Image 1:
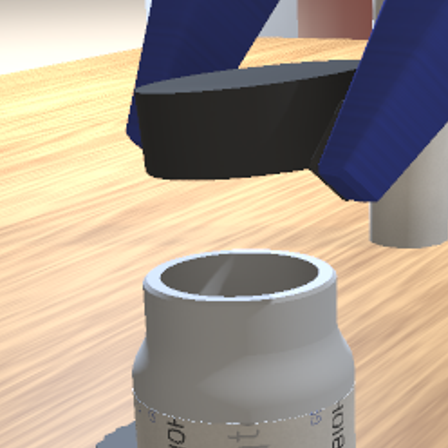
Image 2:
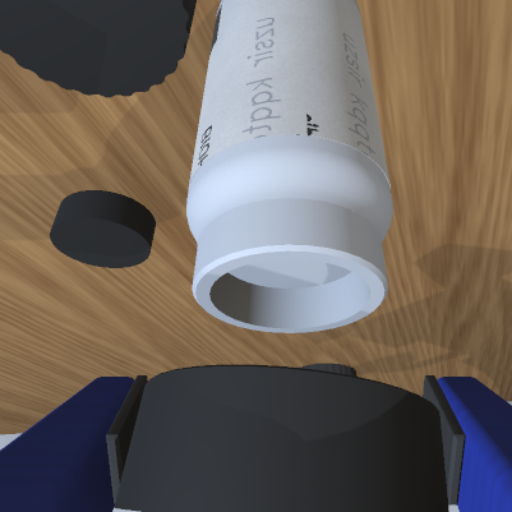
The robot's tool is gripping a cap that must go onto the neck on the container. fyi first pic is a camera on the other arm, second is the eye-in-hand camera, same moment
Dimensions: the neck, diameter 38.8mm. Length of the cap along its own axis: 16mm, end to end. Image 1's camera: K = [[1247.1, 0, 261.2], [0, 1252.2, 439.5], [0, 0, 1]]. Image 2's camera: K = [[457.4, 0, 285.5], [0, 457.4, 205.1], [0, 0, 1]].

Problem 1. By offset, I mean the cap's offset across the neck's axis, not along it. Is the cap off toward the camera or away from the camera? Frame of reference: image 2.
toward the camera
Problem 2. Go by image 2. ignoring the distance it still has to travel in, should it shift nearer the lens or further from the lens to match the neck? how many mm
further from the lens, 7 mm
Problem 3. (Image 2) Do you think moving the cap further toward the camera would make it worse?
Yes
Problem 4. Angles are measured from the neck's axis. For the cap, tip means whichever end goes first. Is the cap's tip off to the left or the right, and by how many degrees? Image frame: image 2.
The right, 5°
